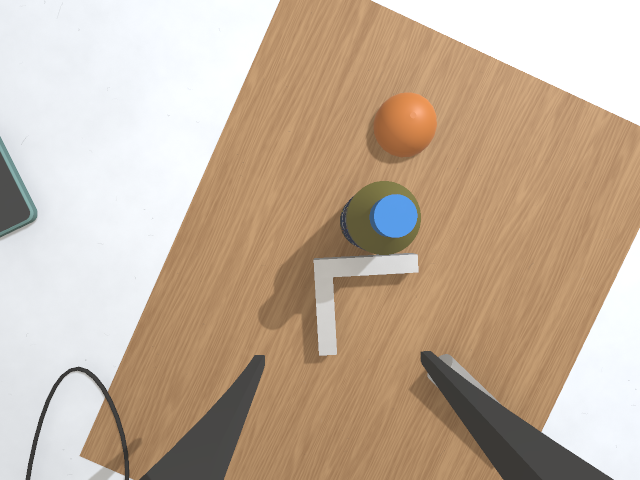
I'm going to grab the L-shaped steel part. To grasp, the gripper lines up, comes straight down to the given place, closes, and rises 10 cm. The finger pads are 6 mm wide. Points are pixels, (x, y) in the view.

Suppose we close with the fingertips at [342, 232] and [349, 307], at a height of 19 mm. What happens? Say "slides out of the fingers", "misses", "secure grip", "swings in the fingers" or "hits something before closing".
hits something before closing
